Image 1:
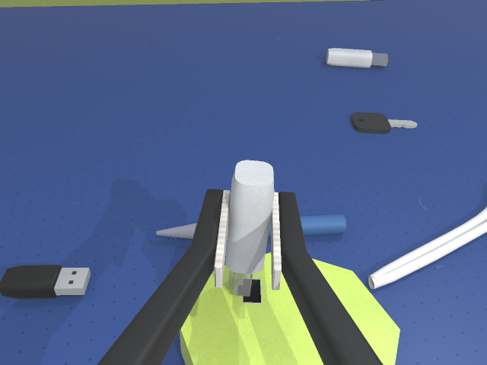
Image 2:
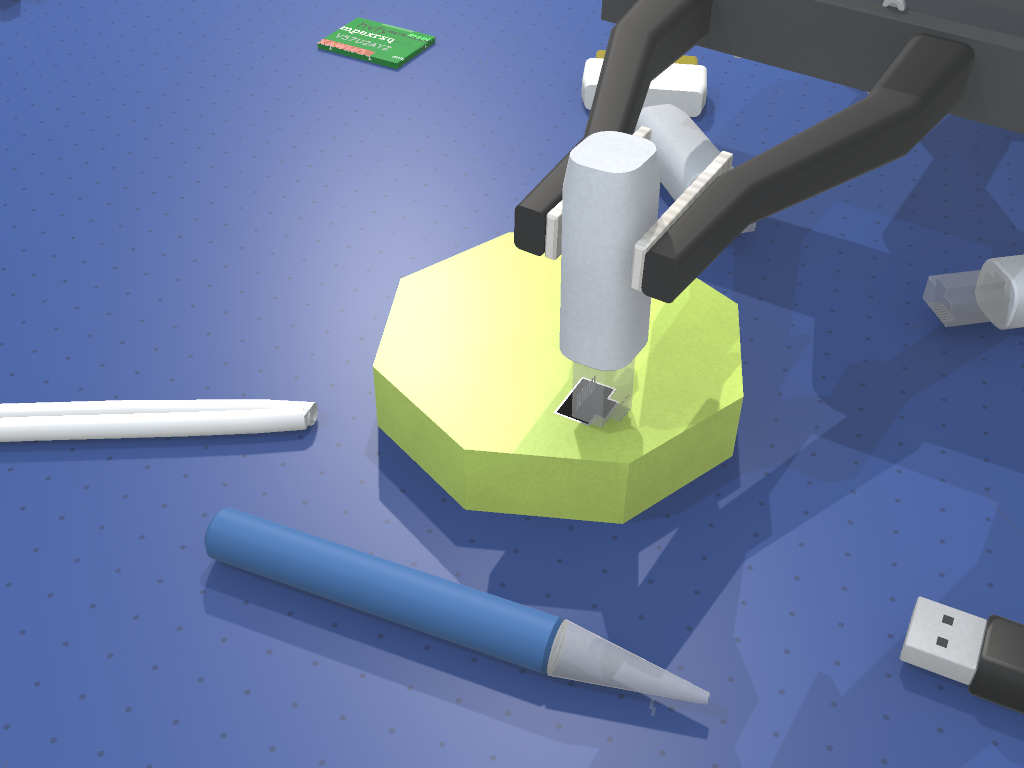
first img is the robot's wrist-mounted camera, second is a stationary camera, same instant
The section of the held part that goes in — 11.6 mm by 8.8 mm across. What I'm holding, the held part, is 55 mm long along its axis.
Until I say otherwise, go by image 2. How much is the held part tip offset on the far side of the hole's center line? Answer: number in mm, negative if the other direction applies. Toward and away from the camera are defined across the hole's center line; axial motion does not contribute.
-3.0

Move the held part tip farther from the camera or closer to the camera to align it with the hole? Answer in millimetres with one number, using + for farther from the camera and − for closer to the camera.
3.0

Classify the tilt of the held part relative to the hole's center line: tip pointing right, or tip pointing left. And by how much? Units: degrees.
right, 1.4°

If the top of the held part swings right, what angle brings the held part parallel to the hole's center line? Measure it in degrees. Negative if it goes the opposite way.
1.4

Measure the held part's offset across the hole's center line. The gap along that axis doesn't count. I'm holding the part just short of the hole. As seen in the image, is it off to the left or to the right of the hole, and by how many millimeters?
To the right, 3.1 mm

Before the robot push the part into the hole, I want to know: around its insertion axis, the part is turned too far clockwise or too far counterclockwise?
Too far clockwise

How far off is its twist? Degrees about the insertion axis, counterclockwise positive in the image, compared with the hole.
-2.3

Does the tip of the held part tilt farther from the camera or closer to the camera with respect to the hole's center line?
closer

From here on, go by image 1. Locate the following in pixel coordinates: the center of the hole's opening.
(251, 290)

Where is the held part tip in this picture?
(241, 284)

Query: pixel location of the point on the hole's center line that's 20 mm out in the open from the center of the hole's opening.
(254, 254)

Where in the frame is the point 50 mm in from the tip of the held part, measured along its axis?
(252, 185)

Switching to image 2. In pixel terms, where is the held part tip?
(600, 406)

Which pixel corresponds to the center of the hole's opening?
(585, 400)

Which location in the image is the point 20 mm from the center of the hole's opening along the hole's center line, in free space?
(590, 320)

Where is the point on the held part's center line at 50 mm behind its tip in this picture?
(611, 179)

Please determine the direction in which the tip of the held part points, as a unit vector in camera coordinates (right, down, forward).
[0.01, 0.79, 0.61]

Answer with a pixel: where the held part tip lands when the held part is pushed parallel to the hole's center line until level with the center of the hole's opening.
(600, 412)

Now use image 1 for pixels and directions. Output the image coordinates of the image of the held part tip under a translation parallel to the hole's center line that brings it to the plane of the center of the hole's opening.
(241, 287)
